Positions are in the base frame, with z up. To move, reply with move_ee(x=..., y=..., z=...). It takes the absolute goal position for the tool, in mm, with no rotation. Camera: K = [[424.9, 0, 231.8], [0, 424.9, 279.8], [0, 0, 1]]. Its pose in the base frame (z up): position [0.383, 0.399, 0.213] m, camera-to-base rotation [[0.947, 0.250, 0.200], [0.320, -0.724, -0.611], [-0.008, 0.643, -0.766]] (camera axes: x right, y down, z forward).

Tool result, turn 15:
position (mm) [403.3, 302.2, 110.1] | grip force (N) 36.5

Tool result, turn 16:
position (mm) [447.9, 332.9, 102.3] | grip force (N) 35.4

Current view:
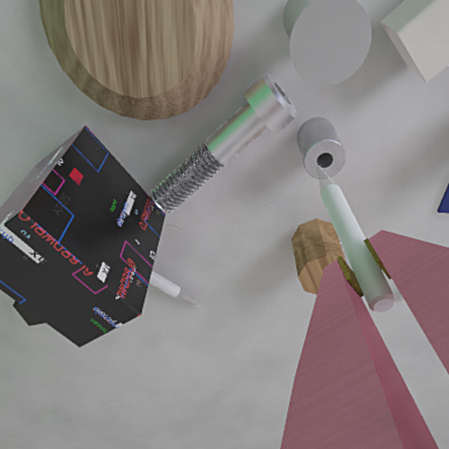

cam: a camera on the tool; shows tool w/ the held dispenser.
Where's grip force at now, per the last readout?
35.4 N
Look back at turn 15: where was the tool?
[403.3, 302.2, 110.1]
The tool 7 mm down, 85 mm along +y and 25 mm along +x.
move_ee(x=472.9, y=417.9, z=95.3)
